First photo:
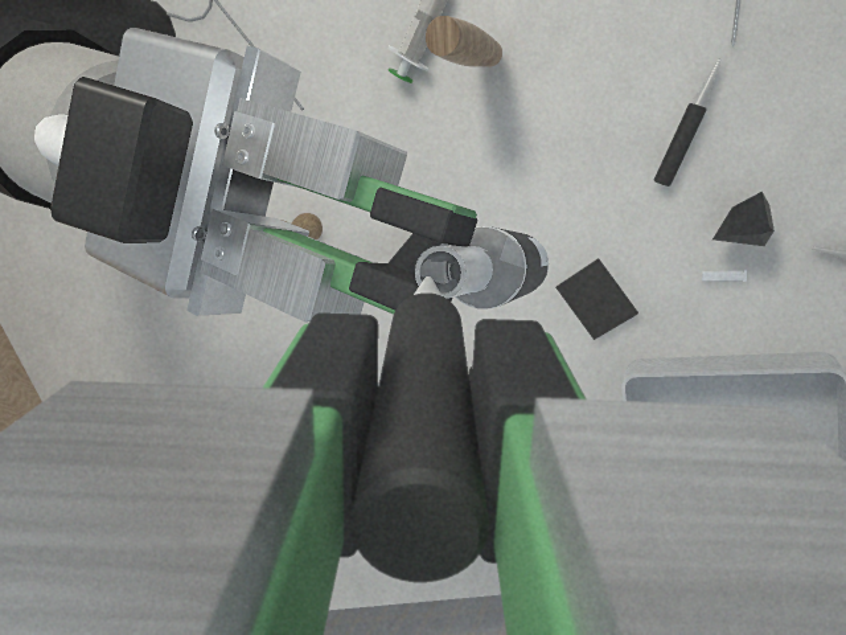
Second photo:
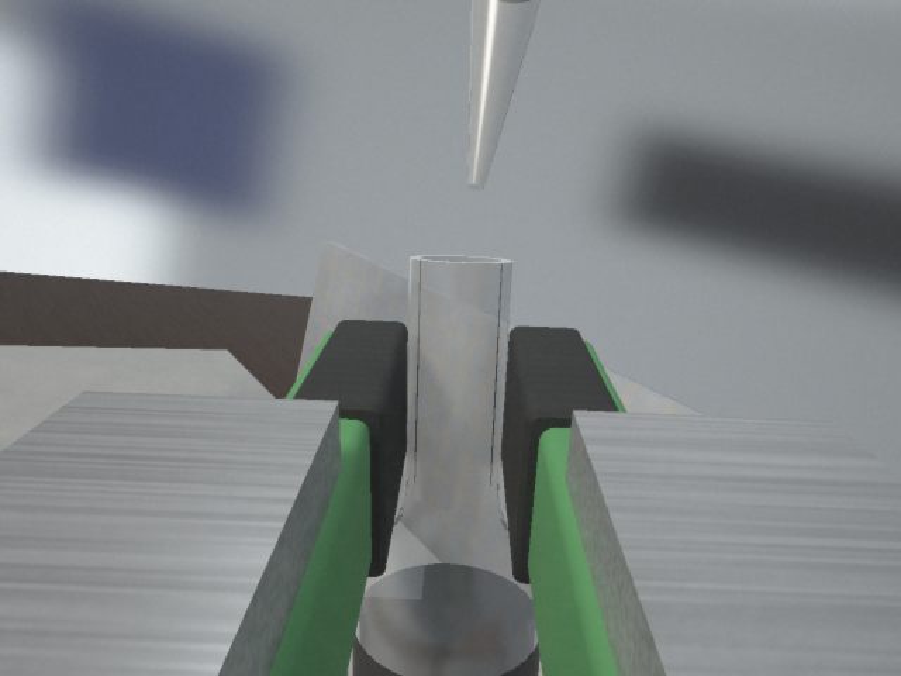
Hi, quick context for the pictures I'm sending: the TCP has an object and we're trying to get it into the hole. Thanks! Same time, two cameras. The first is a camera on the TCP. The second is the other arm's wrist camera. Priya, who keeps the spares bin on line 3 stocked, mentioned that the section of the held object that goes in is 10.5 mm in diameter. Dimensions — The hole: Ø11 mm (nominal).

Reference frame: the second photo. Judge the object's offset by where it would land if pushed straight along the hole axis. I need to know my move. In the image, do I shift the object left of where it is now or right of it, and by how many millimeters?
Left of it, 1.5 mm
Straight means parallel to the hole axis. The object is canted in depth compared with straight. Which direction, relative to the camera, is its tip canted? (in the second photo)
Toward the camera
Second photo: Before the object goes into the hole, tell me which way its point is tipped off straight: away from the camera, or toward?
Toward
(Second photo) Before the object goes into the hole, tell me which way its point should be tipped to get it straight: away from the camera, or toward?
Away
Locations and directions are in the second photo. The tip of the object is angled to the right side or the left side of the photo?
It is angled to the left side.
